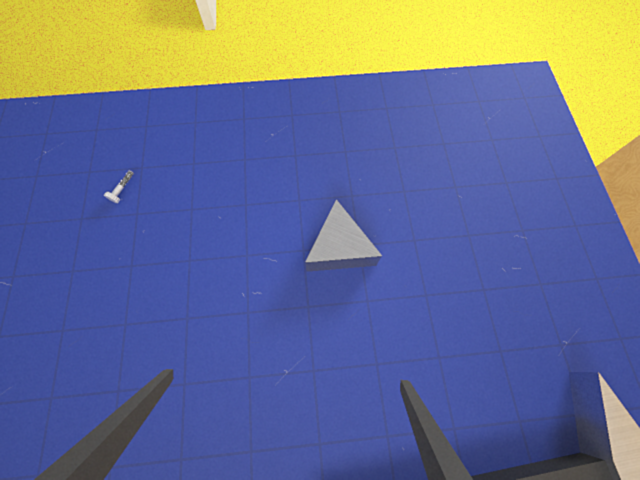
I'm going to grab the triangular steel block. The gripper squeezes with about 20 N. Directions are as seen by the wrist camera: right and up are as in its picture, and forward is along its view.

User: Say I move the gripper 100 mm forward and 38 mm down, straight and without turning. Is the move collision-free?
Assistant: Yes.

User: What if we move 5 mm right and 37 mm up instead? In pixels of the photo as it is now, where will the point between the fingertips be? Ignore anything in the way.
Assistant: (301, 263)

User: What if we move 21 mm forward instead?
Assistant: (291, 356)
